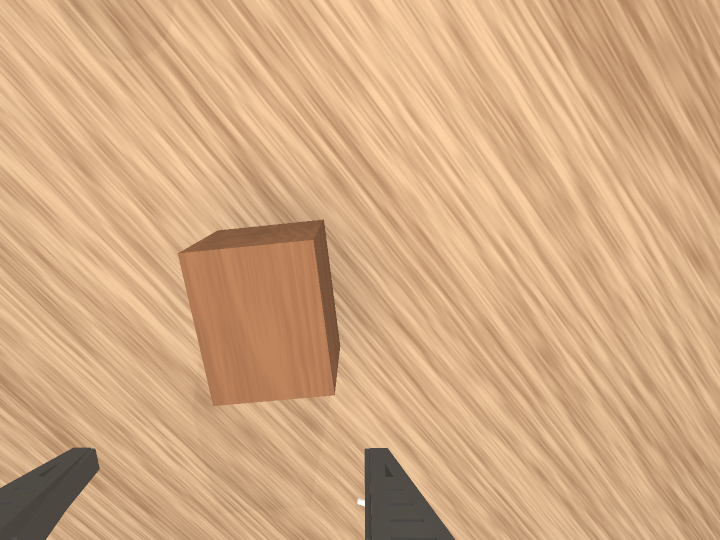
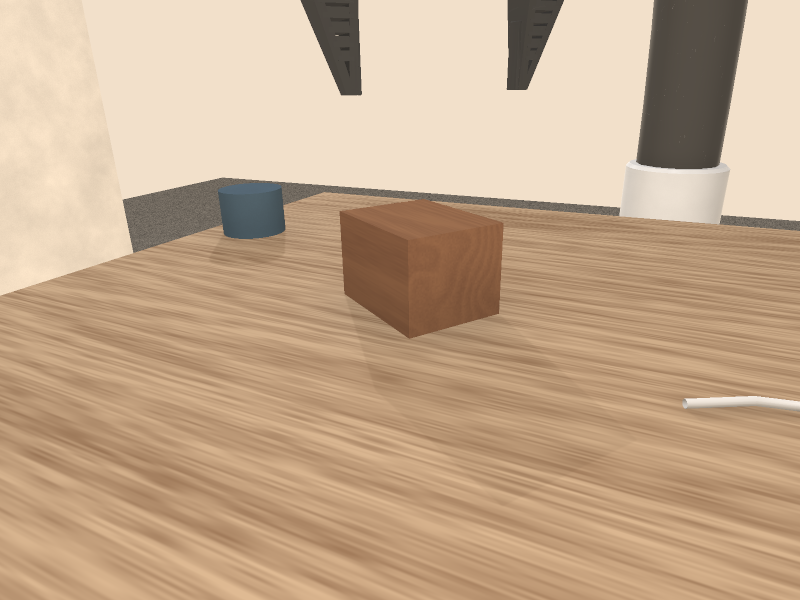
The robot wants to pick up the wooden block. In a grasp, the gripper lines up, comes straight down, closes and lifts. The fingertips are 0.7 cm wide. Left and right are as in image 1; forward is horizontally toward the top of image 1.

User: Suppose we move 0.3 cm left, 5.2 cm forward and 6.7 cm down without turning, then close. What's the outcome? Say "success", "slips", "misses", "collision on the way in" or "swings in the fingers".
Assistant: misses

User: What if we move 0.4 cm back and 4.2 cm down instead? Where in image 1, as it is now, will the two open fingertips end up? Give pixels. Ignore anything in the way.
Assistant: (170, 384) and (364, 384)

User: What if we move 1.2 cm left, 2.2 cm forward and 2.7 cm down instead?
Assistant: (99, 336) and (325, 336)

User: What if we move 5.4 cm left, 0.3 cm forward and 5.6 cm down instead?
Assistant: (44, 348) and (222, 348)

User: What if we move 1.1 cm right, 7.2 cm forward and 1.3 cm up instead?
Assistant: (43, 177) and (425, 175)

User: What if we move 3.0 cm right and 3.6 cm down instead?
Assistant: (250, 383) and (452, 383)
